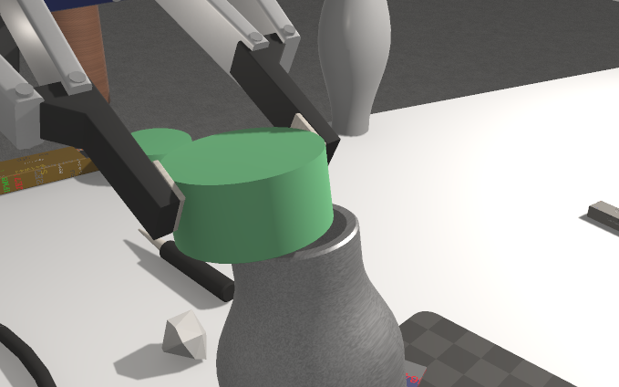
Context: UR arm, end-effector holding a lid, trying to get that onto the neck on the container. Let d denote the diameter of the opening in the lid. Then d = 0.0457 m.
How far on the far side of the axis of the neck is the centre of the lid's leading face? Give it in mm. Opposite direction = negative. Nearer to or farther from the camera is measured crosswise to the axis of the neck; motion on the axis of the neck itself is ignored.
-8.4
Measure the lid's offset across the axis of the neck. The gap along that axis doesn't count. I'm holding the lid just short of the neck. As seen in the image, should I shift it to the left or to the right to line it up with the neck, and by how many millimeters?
To the right, 12.1 mm
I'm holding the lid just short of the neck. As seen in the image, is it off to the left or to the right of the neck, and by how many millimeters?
To the left, 12.1 mm
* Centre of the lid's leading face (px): [255, 225]
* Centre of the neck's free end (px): [293, 227]
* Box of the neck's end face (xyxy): [229, 201, 355, 258]
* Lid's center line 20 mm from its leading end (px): [245, 166]
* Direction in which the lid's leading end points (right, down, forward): [0.09, 0.92, 0.39]
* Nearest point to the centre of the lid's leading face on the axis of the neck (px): [290, 208]
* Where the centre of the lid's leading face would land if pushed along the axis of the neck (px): [258, 244]
